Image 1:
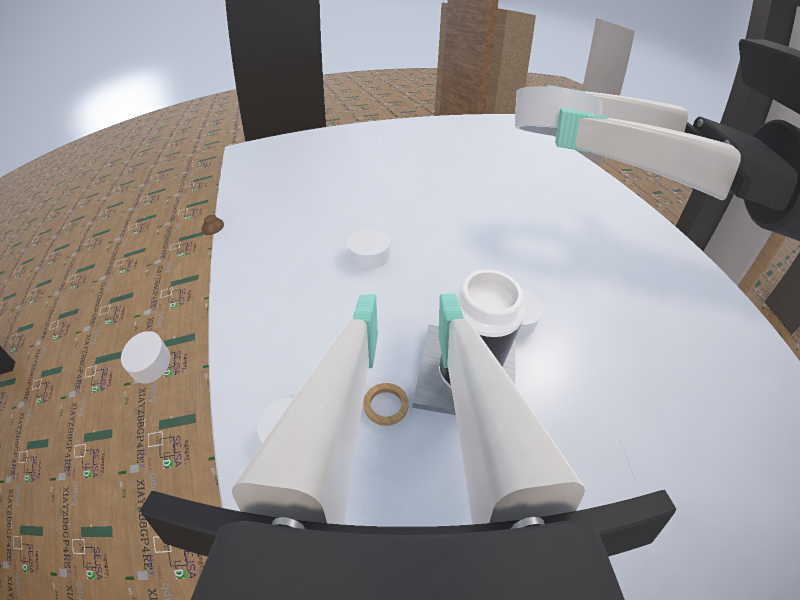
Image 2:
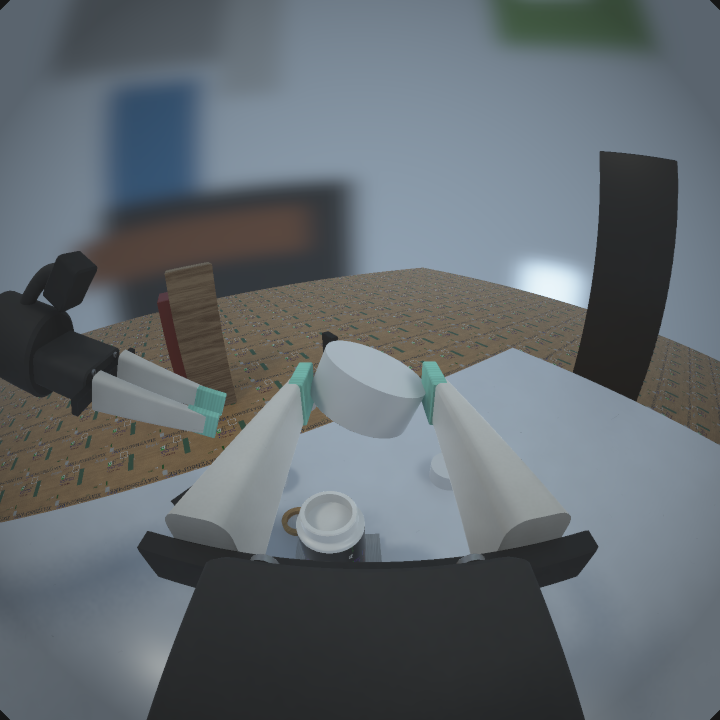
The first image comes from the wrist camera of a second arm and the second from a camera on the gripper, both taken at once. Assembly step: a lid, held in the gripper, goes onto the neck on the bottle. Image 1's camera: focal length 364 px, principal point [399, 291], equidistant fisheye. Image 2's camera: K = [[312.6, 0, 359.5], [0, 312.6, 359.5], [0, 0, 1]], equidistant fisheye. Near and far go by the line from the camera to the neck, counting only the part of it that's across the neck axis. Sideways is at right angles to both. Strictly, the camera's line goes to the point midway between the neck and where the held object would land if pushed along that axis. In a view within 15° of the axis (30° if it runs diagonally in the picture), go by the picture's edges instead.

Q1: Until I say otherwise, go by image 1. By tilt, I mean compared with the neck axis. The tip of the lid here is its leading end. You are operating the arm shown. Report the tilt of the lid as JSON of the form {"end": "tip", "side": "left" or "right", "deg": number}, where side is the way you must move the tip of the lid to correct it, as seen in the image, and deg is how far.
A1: {"end": "tip", "side": "left", "deg": 8}
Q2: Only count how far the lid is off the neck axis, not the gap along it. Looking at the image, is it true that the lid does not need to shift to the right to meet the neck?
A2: Yes
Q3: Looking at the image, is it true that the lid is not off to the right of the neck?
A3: No
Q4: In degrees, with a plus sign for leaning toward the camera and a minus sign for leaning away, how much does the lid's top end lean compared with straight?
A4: -23°
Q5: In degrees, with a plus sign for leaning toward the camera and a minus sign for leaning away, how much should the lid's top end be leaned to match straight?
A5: +23°
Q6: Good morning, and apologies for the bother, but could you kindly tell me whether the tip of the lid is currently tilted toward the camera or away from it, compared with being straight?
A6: Toward
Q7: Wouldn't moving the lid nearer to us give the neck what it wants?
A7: Yes
